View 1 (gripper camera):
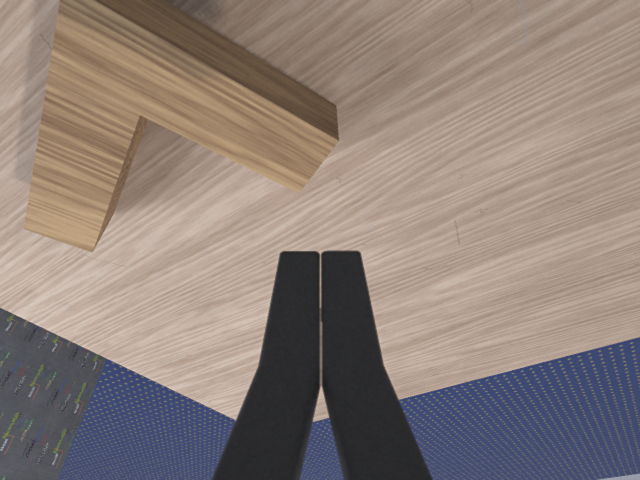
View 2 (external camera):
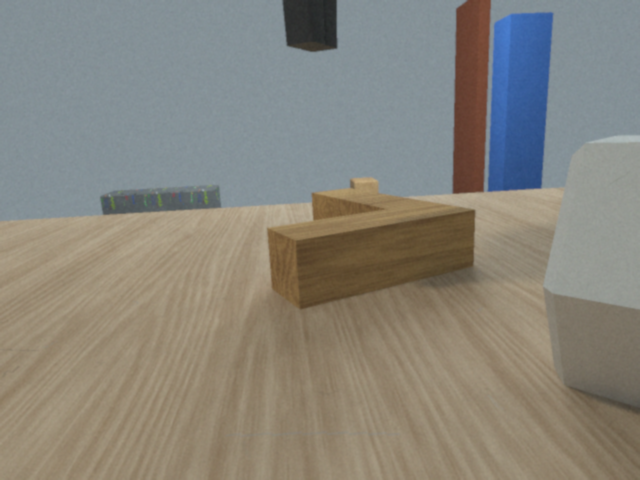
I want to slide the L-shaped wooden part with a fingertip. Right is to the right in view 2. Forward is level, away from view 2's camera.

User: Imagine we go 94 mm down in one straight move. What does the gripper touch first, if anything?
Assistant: The L-shaped wooden part
